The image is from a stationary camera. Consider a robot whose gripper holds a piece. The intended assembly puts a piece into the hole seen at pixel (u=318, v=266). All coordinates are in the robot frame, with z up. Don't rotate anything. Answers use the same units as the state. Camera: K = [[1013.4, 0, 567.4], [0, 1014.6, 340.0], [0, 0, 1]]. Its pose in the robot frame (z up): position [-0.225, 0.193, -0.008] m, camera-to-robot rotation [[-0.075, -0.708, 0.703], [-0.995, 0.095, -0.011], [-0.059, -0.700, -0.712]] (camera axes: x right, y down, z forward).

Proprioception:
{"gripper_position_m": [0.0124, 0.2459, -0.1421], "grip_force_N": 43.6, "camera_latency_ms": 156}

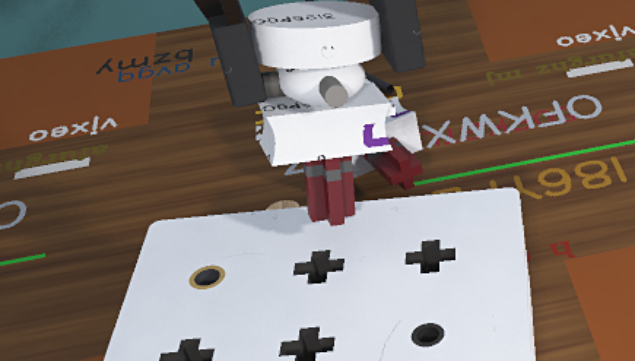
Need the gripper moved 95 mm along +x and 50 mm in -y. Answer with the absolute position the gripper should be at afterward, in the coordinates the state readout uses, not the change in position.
[0.1074, 0.1959, -0.1421]

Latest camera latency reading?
156 ms
